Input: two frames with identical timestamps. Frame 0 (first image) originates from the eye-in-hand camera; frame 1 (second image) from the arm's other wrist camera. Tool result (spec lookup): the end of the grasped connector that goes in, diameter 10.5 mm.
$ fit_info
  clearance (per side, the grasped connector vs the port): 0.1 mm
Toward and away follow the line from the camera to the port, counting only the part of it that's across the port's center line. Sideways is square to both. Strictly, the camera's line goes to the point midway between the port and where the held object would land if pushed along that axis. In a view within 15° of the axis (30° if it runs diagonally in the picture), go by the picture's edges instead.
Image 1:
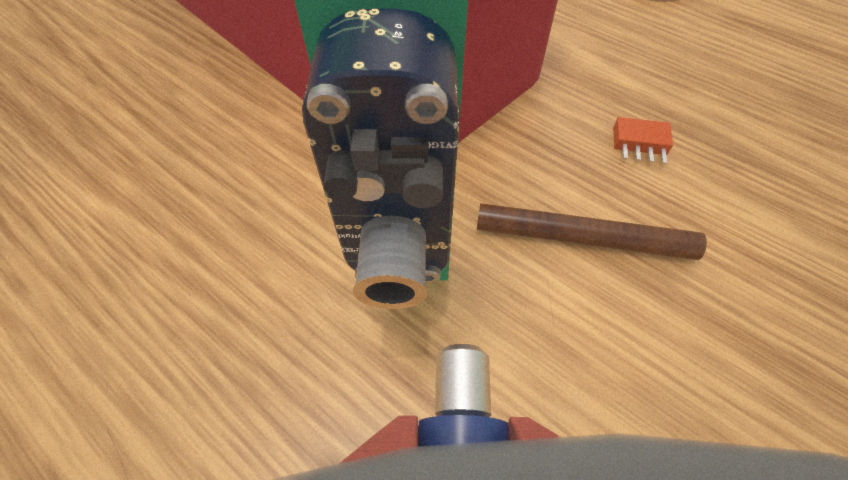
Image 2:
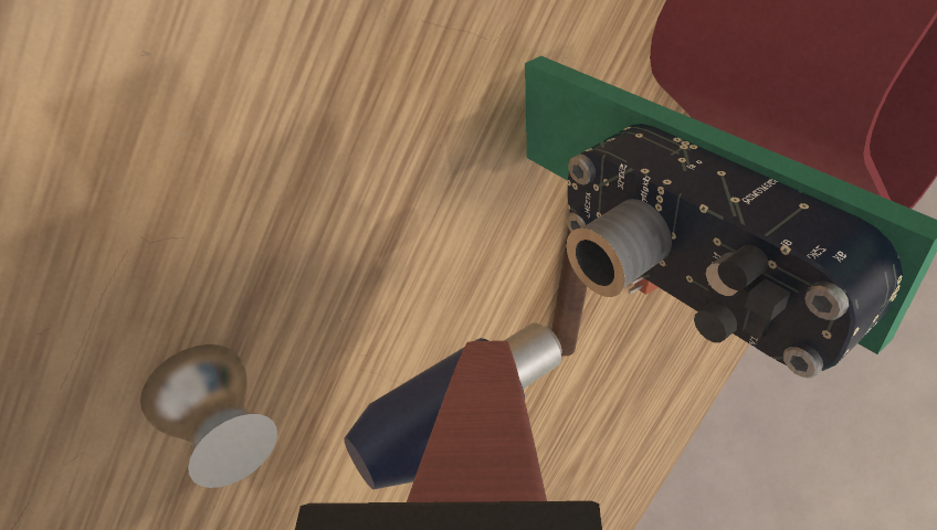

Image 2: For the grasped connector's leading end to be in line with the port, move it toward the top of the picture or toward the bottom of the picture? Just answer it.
up

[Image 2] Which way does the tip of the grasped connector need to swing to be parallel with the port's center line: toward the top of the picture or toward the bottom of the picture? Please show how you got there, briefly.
Tip at x=549, y=341
30 mm back along its center line: x=433, y=415
If it were straight, that would be at x=437, y=421
The difference has a component of 6.7 px toward the top of the picture
At about 5.26 px/mm, that's 6.7 / 5.26 = 1.3 mm
Its rear end leans asin(1.3 / 30) = 2° that way, so its tip points toward the bottom of the picture
=> up

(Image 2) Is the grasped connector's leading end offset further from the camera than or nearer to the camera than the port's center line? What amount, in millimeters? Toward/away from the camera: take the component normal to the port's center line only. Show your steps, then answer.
Image 2: tip at x=549, y=341, port at x=594, y=263
Image 1: tip at x=462, y=349, port at x=390, y=293
Let g be the gap along the axis, d the offset away from image 2's camera, and s the offset downward in image 2
s ≈ 8.0 mm
In image 2 it looks 17.1 mm out along the axis: 0.82 g + 0.57 d - 0.02 s = 17.1
In image 1 it looks 15.1 mm across the axis (right is positive): 0.88 d + 0.48 s = 15.1
Solving: g = 12.2 mm, d = 12.8 mm
=> further, 12.8 mm
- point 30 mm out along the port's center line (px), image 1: x=381, y=444
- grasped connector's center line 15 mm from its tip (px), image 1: x=463, y=429
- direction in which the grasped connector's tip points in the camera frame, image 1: [0.03, -0.86, 0.51]
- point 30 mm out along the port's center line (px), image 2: x=482, y=337
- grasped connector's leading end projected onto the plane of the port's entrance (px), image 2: x=589, y=312
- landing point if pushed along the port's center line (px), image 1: x=460, y=294

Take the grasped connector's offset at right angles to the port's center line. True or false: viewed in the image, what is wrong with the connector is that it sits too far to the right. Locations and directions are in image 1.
True

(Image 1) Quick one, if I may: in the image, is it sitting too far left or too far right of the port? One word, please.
right
